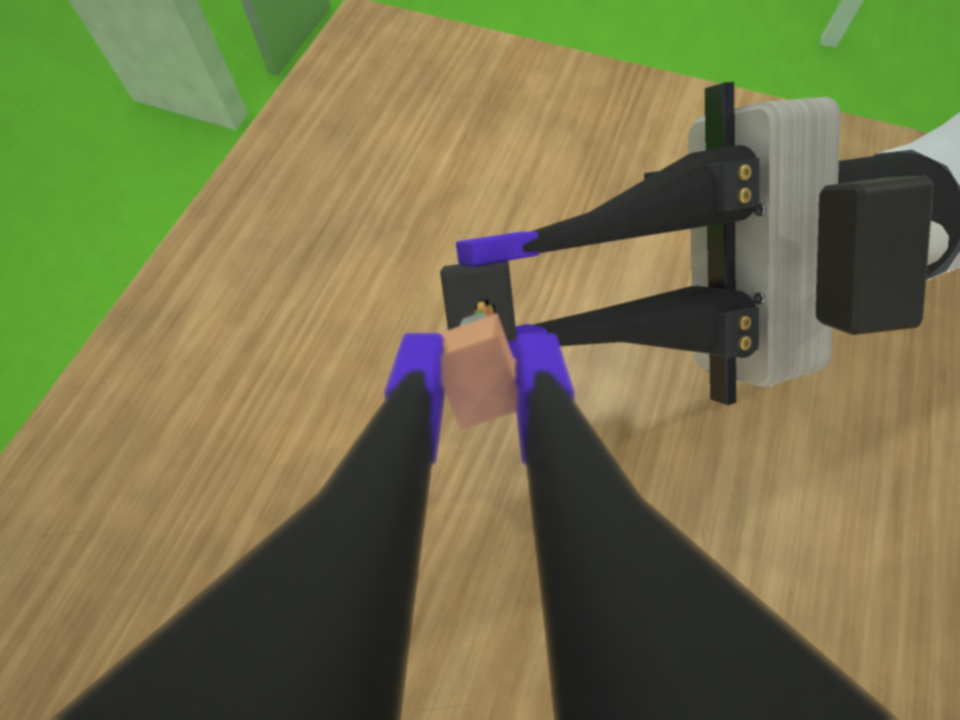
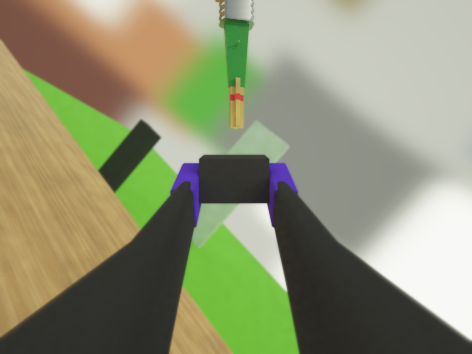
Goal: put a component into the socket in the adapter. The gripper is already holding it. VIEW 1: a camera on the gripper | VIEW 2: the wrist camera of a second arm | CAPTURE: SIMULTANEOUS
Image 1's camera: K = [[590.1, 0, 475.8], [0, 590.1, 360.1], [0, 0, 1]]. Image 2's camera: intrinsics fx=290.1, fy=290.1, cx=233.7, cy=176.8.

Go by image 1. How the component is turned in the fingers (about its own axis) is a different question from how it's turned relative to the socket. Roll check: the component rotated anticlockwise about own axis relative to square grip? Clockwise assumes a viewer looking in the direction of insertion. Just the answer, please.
yes
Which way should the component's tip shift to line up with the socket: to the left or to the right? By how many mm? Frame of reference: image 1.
right, 0.3 mm
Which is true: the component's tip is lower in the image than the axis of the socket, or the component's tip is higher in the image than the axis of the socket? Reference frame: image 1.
higher
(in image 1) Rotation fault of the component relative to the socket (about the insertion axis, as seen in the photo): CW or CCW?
CCW
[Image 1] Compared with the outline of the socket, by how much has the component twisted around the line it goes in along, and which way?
Anticlockwise, 13°.
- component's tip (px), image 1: x=483, y=310
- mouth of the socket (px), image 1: x=485, y=309
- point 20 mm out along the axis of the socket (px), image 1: x=484, y=321
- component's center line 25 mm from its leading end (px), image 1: x=482, y=327
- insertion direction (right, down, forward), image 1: [0.03, -0.27, 0.96]
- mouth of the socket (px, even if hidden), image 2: x=231, y=156
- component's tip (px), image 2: x=236, y=127
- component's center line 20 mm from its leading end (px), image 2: x=236, y=77
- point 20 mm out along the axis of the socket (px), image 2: x=231, y=106
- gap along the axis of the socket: 11.5 mm
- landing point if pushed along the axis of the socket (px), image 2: x=236, y=156
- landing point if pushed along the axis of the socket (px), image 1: x=484, y=303
